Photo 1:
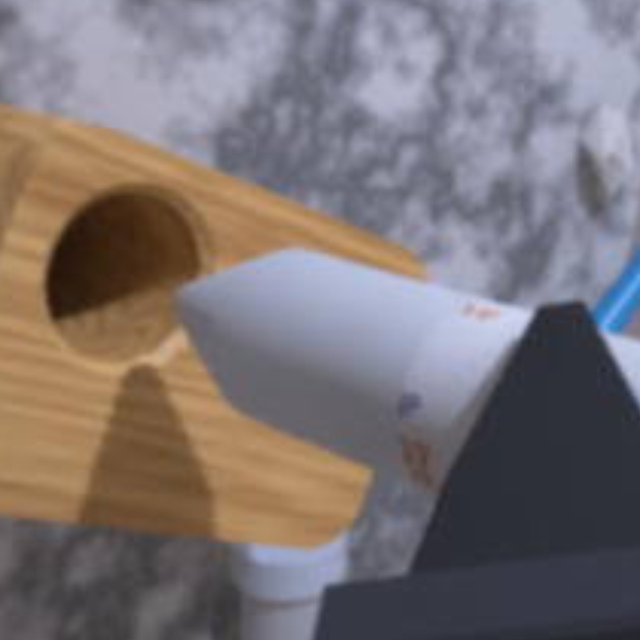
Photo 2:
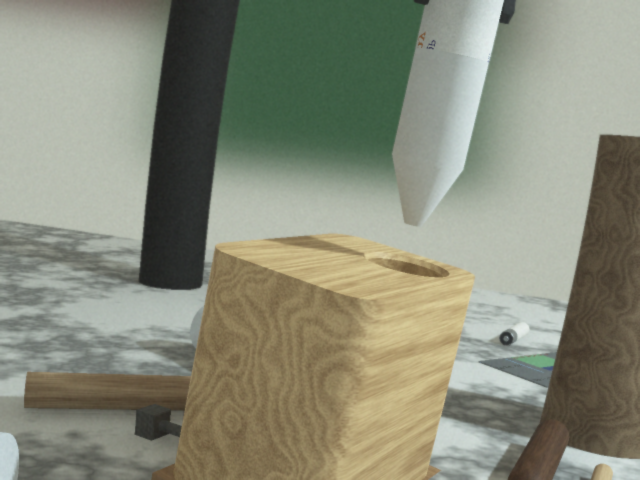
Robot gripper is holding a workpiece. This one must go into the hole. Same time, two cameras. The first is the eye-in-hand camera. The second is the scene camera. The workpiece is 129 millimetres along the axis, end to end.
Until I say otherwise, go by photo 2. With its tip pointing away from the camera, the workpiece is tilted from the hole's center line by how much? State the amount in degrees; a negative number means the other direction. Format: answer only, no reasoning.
0
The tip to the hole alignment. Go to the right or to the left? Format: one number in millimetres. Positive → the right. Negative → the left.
+0.8
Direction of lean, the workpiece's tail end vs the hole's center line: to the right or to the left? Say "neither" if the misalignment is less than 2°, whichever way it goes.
neither
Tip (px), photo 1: x=190, y=302
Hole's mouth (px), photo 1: x=133, y=280
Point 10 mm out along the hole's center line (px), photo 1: x=166, y=292
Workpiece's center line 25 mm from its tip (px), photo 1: x=287, y=336
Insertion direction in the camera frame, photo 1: [-0.76, -0.19, 0.62]
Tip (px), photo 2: x=412, y=224
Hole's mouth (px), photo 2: x=406, y=264
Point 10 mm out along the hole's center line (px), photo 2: x=411, y=238
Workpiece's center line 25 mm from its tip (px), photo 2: x=427, y=159
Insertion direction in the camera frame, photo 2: [-0.20, 0.96, 0.18]
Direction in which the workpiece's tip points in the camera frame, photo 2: [-0.20, 0.96, 0.18]
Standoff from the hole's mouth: 15.7 mm
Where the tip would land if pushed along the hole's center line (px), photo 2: x=403, y=263
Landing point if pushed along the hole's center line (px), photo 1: x=137, y=284
